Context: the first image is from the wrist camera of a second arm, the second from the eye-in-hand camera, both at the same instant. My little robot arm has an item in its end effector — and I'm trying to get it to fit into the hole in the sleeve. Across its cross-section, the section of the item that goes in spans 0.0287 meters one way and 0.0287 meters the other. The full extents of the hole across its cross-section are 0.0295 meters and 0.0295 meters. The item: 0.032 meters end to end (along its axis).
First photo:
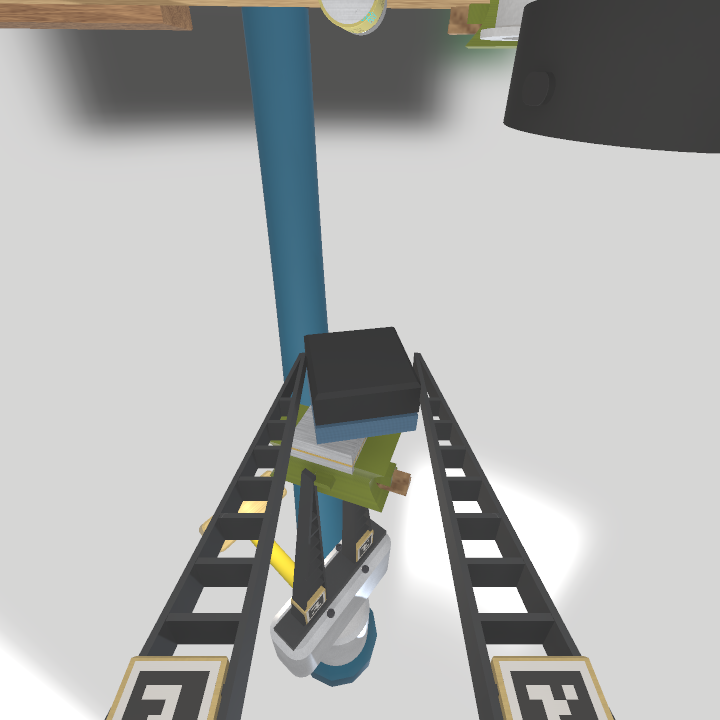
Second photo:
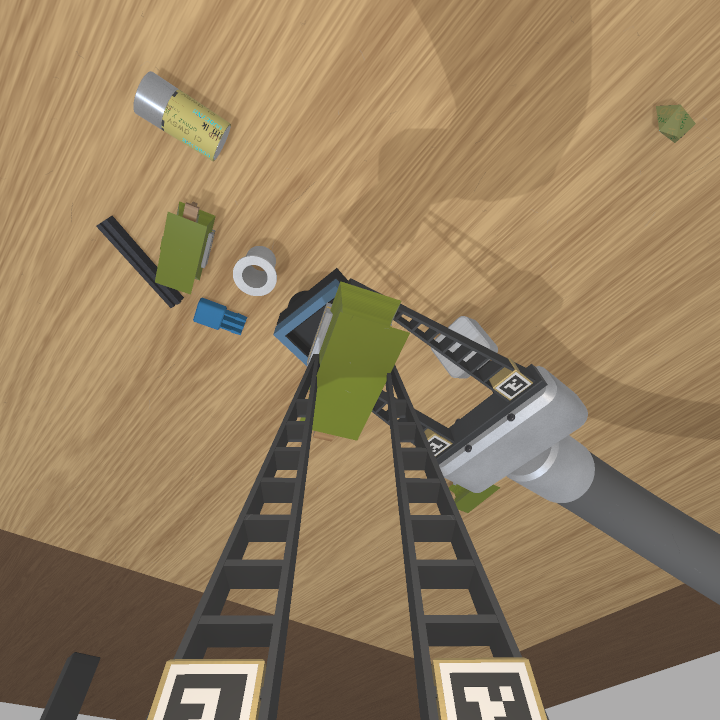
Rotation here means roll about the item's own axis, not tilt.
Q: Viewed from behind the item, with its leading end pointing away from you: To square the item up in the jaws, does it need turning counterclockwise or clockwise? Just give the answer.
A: counterclockwise
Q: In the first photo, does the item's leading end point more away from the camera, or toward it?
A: toward
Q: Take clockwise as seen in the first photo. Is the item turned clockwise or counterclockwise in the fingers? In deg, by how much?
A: counterclockwise, 19 deg
